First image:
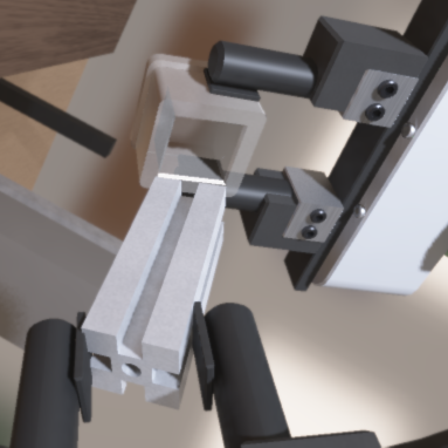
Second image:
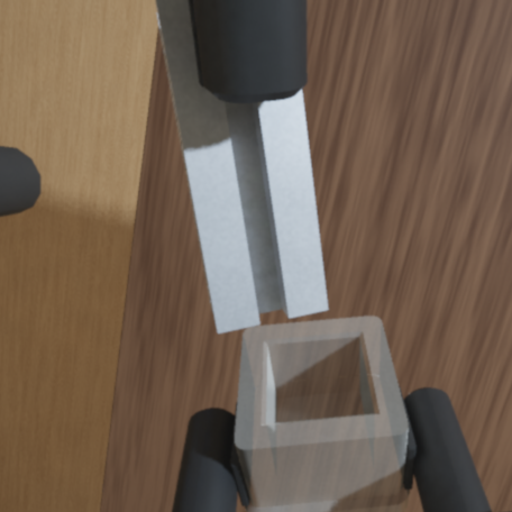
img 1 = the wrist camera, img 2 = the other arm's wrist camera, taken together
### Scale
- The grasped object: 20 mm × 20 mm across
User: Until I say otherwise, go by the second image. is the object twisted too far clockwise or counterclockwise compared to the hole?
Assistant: counterclockwise

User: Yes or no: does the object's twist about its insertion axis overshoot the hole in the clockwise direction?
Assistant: No

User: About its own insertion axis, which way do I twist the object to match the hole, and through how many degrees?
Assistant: Clockwise, through 14.3 degrees.

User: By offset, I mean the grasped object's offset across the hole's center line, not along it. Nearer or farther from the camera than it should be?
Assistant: farther

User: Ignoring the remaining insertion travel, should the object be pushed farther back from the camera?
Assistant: No.

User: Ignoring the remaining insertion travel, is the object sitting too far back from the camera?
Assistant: Yes.

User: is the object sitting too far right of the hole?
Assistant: no

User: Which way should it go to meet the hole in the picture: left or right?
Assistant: Right

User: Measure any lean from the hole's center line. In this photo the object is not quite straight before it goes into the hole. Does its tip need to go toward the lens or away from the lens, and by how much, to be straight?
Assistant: Away from the lens, 21.7°
